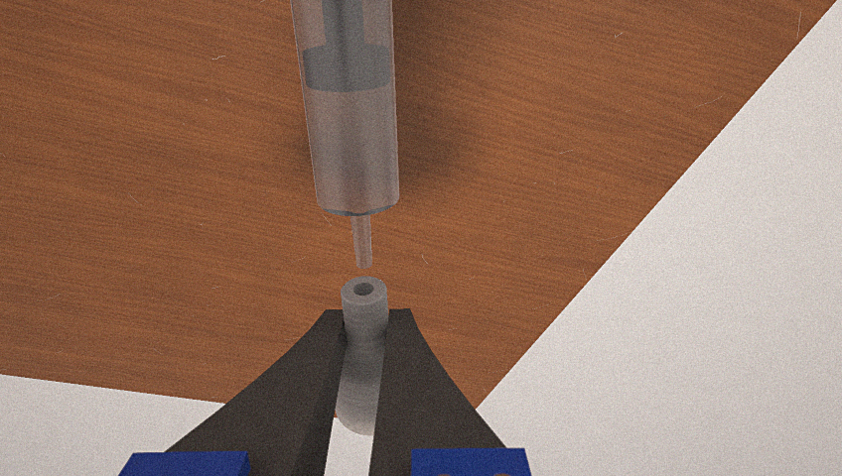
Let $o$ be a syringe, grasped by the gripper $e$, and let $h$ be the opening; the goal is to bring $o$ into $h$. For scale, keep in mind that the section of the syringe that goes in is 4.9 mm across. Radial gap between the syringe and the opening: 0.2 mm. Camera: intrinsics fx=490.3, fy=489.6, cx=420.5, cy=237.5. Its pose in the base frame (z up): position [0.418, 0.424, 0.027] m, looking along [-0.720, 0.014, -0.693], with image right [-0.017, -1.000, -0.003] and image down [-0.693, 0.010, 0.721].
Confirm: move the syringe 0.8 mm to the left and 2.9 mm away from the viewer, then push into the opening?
No. That move goes the wrong way. Swing the syringe's rear end 2° toward the viewer, pivoting on its tip. Shift the syringe 0.8 mm to the left and 2.9 mm toward the viewer. Then guide it straight in.
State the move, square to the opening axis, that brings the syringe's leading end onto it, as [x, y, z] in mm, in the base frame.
[0.7, 0.3, 3.0]
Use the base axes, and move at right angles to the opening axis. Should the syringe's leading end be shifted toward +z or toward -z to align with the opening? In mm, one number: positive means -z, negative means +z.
-3.0
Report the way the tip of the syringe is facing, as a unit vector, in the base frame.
[-0.96, 0.00, 0.27]
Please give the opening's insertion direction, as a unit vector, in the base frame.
[-0.97, 0.00, 0.23]
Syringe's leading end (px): [364, 264]
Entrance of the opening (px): [363, 289]
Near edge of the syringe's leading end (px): [364, 268]
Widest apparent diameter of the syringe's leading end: 16 px
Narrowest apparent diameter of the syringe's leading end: 8 px
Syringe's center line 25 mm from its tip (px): [356, 171]
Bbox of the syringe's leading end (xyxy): [356, 260, 372, 268]
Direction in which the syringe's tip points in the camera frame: [0.01, 0.86, 0.51]
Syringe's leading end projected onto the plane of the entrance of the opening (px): [366, 281]
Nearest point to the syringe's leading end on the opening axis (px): [361, 271]
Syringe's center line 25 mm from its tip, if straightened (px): [355, 173]
